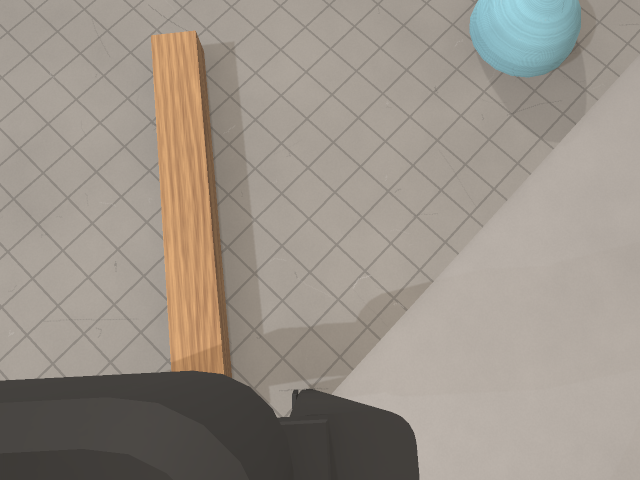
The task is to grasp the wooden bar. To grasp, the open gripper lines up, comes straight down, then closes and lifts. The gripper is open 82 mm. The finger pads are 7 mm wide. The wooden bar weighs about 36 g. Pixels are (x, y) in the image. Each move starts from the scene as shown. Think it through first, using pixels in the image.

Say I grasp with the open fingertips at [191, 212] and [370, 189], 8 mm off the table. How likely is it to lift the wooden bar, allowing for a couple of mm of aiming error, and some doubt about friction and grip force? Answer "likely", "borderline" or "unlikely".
Way in: a finger hits the wooden bar at [182, 202].
Answer: unlikely

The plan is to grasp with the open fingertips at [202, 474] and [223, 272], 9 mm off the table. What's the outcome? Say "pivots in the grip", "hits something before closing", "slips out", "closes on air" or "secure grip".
Way in: a finger hits the wooden bar at [215, 266].
Answer: hits something before closing

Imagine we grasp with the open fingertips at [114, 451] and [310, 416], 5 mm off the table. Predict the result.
Way in: clear.
Between the pads: nothing. They close 3 mm to the side of it.
Answer: The fingers miss it, and close on air.

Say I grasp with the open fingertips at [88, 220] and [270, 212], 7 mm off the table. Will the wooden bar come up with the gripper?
Way in: clear.
The fingers overlap it by 9 mm from their tips.
Width at the pads: 21 mm
Once gripped, the pads press on it head-on.
Weight: about 36 g
Center of mass: [191, 215], 0 mm horizontally from the middle of where it's gripped
The pads can hold that.
Answer: Yes

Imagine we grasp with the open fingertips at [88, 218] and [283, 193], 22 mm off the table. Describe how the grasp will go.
Way in: clear.
Between the pads: nothing. They close 6 mm short of it.
Answer: The fingers miss it, and close on air.
